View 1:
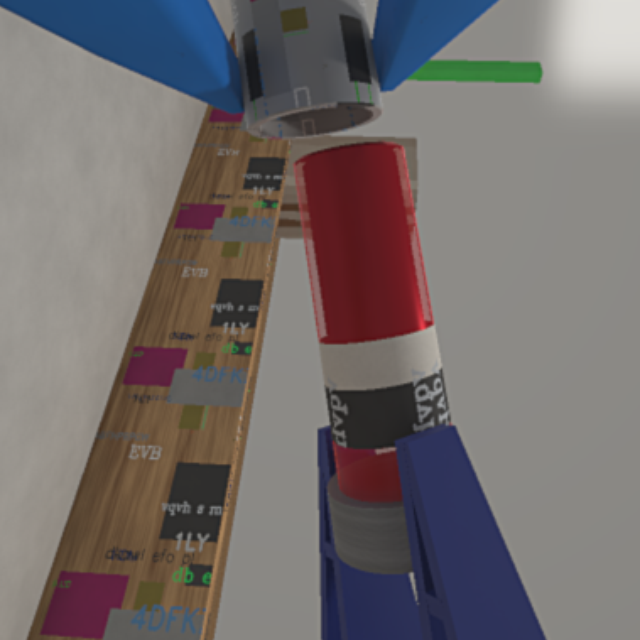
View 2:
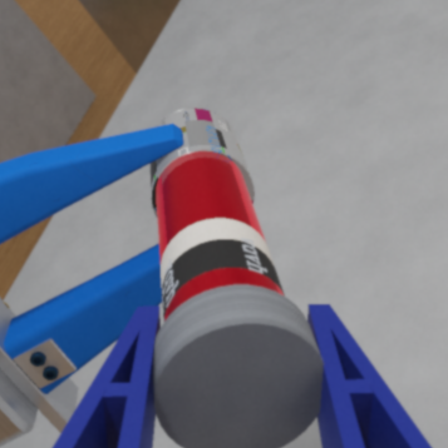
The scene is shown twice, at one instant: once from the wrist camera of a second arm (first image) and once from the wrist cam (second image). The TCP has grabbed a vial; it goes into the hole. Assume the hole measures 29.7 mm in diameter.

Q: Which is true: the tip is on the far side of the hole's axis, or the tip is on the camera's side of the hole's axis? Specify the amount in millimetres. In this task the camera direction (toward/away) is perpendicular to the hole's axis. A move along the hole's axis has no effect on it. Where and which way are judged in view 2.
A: 7.1 mm to the camera's side
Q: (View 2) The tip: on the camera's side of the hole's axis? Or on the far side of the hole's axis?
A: Camera's side
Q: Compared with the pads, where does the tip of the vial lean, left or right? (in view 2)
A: Left
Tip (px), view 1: (347, 153)
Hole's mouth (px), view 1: (316, 123)
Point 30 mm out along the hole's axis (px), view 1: (333, 240)
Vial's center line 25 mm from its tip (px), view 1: (363, 250)
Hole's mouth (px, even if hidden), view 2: (203, 197)
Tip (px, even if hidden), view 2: (200, 190)
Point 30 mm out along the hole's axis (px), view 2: (213, 243)
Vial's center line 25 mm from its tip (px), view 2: (208, 229)
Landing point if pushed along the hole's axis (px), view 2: (198, 179)
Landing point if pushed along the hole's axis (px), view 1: (342, 120)
